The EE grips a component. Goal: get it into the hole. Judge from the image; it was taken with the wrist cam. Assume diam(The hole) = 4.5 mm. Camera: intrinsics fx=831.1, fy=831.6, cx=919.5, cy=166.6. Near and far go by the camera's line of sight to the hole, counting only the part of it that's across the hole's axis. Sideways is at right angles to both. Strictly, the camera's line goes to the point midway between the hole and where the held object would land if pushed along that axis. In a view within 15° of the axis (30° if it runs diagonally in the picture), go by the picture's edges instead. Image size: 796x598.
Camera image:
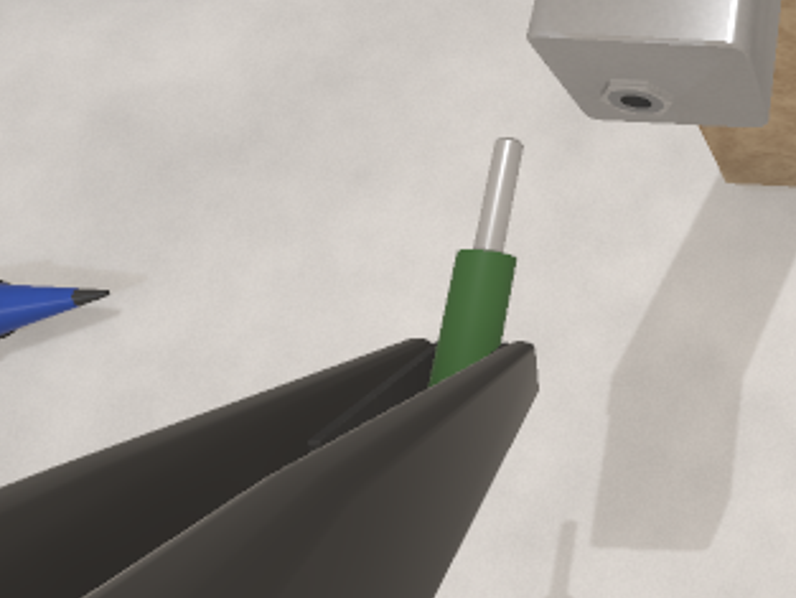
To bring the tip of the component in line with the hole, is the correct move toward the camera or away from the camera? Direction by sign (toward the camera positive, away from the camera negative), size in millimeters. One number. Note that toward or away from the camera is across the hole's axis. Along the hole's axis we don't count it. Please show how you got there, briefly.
Leading end at (510, 140), hole at (636, 101)
Gap along the axis ≈ 4.4 mm
Pushed straight in, it lands at (516, 113)
Its miss has a component of 34.8 px away from the camera
Scale that way ≈ 2.51 px/mm
Offset = 34.8 / 2.51 = 13.9 mm
=> +13.9
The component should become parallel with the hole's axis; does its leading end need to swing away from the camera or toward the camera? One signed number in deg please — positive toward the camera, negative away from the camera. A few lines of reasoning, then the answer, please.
If it were straight, the component would be seen about 70° from end-on
It's seen about 72° from end-on
Its back end leans 72 - 70 = 2° away from the camera, so its leading end points toward the camera
=> -2
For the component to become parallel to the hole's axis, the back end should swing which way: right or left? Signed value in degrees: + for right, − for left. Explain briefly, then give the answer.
Leading end at (510, 140)
30 mm back along its center line: (470, 338)
If it were straight, that would be at (465, 337)
The difference has a component of 5.1 px right
At about 7.95 px/mm, that's 5.1 / 7.95 = 0.6 mm
Its back end leans asin(0.6 / 30) = 1° that way, so its leading end points left
=> -1
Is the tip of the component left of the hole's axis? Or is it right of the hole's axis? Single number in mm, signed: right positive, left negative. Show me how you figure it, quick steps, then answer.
Leading end at (510, 140), hole at (636, 101)
Gap along the axis ≈ 4.4 mm
Pushed straight in, it lands at (516, 113)
Its miss has a component of 115.3 px left
Scale that way ≈ 7.15 px/mm
Offset = 115.3 / 7.15 = 16.1 mm
=> -16.1
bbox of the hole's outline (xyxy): [620, 95, 651, 108]
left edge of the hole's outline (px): (620, 98)
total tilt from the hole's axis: 2°
